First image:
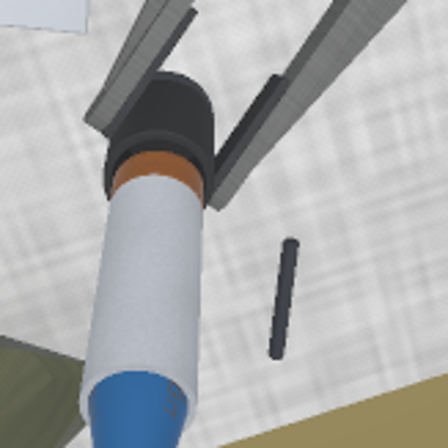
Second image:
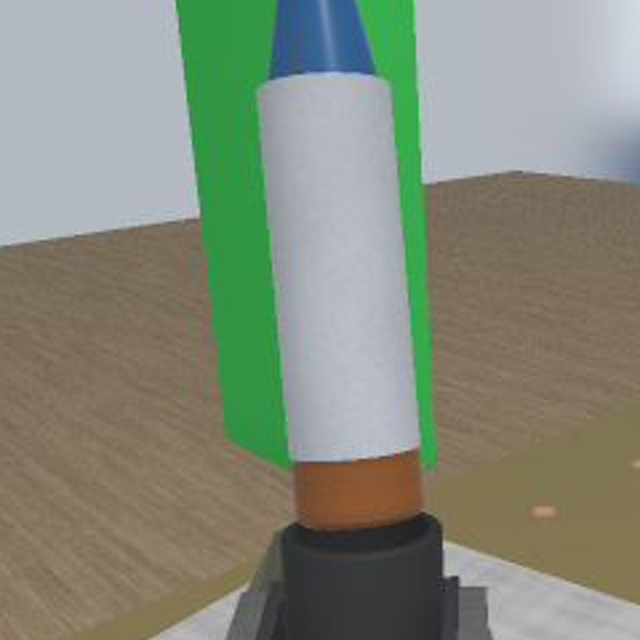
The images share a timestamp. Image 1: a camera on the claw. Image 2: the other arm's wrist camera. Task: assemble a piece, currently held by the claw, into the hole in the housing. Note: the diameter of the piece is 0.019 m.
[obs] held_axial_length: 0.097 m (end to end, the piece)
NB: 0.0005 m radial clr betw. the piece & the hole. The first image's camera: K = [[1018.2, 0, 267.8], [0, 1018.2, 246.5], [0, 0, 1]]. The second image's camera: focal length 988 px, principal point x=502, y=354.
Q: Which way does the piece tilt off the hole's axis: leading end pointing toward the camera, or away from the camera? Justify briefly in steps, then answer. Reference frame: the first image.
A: If it were straight, the piece would be seen about 28° from end-on
It's seen about 35° from end-on
Its tail end leans 35 - 28 = 7° away from the camera, so its leading end points toward the camera
Answer: Toward
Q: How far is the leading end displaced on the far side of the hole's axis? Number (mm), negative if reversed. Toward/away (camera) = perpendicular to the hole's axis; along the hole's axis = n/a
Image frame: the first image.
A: 0.0
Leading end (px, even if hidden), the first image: x=158, y=186
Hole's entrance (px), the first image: x=158, y=182
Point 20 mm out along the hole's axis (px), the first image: x=154, y=230
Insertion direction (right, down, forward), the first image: [-0.05, -0.52, 0.85]
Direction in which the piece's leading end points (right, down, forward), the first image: [-0.03, -0.62, 0.78]
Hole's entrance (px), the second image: x=362, y=528
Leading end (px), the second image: x=361, y=516
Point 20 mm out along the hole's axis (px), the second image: x=356, y=394
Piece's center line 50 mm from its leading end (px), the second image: x=331, y=173
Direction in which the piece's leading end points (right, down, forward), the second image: [0.08, 1.00, 0.04]
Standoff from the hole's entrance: 1.9 mm
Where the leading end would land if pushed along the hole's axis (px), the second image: x=361, y=528
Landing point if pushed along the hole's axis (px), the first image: x=159, y=182
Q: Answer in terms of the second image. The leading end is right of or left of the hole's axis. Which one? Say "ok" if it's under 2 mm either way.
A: ok
